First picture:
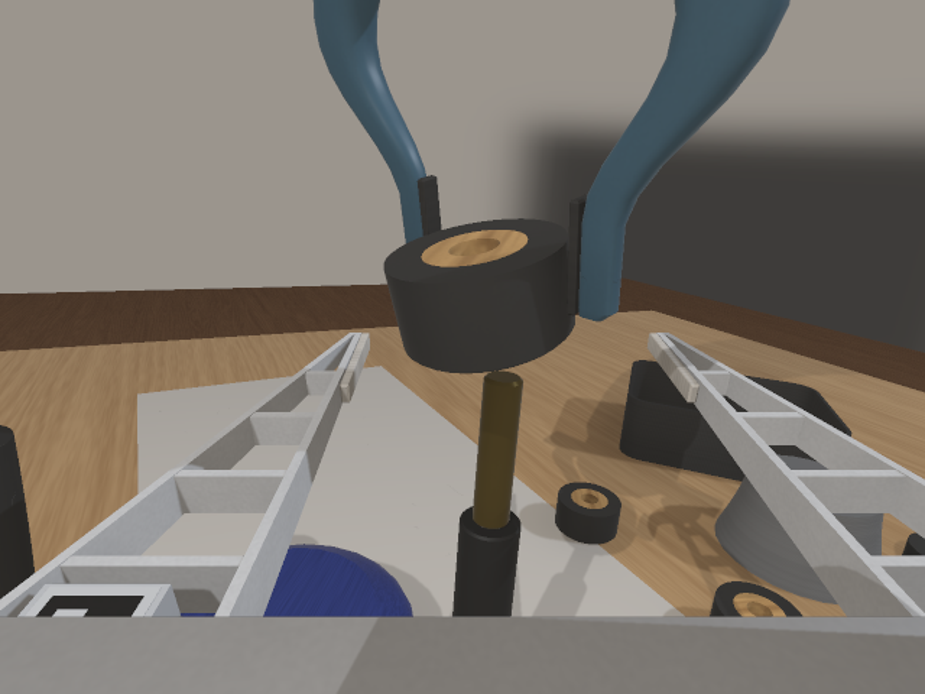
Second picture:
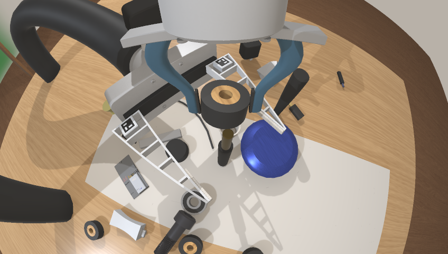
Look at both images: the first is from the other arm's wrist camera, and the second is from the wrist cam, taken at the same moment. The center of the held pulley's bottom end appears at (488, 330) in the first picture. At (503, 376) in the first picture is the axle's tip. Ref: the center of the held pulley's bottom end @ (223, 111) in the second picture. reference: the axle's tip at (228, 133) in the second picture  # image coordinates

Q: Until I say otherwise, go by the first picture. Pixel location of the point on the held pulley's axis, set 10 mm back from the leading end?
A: (480, 286)
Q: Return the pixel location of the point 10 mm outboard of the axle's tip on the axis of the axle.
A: (507, 336)
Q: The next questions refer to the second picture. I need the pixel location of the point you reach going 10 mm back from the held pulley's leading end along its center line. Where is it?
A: (224, 102)
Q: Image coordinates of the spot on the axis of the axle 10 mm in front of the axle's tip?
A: (228, 129)
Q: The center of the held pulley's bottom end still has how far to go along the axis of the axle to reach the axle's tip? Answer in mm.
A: 14.7 mm
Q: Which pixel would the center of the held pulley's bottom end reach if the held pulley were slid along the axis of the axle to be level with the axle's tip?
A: (222, 119)
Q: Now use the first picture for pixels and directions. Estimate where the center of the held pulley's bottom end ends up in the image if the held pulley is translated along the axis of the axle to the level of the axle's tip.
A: (483, 394)
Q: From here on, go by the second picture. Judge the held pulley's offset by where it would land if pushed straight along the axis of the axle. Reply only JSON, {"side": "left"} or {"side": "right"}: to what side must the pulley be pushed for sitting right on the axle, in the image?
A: {"side": "right"}
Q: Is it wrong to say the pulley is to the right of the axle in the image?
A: Yes
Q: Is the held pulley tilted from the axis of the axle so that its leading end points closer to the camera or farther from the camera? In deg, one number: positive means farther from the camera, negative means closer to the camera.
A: -17.5
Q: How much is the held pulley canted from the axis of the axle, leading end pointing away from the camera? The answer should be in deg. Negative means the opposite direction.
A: -17.5
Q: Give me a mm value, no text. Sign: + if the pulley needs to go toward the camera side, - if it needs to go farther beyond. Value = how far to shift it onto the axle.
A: 12.6
